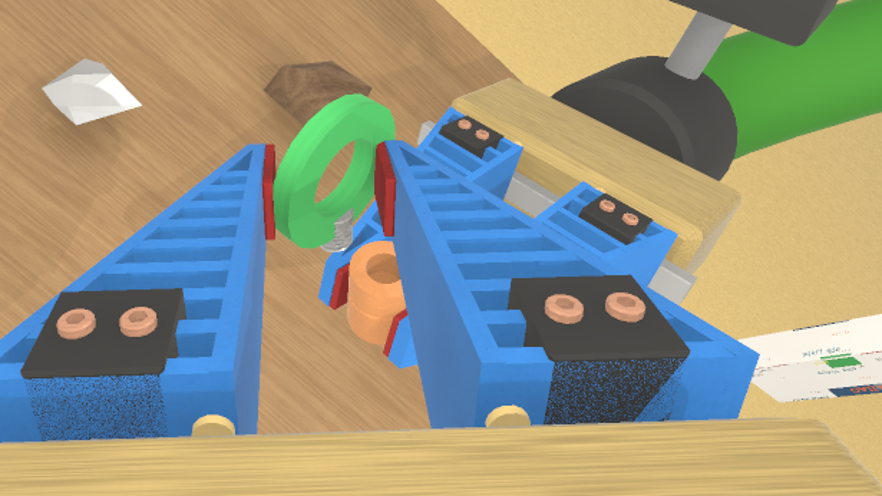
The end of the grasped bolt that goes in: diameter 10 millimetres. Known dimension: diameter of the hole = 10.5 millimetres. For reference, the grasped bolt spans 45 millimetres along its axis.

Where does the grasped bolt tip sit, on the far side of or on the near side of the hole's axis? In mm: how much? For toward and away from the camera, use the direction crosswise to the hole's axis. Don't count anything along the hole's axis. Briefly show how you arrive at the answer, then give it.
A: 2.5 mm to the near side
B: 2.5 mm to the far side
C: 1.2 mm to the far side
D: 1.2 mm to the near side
Tip at [334, 239], hole at [385, 268]
Gap along the axis ≈ 7.8 mm
Pushed straight in, it lands at [333, 257]
Its miss has a component of 7.1 px to the far side
Scale that way ≈ 2.87 px/mm
Offset = 7.1 / 2.87 = 2.5 mm
Answer: B

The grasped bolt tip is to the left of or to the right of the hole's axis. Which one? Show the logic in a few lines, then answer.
Tip at [334, 239], hole at [385, 268]
Gap along the axis ≈ 7.8 mm
Pushed straight in, it lands at [333, 257]
Its miss has a component of 52.0 px left
Scale that way ≈ 3.65 px/mm
Offset = 52.0 / 3.65 = 14.2 mm
Answer: Left

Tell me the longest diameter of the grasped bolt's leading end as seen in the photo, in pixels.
36

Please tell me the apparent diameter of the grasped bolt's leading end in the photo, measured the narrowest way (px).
27

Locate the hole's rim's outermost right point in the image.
[404, 269]

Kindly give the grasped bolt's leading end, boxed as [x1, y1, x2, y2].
[316, 226, 351, 253]

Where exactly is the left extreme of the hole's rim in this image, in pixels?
[365, 266]

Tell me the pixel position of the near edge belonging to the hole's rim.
[384, 283]

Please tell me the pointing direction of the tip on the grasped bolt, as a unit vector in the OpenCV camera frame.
[0.01, 0.71, 0.70]

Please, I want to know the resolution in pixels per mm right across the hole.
3.7

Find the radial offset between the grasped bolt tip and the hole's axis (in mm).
14.4
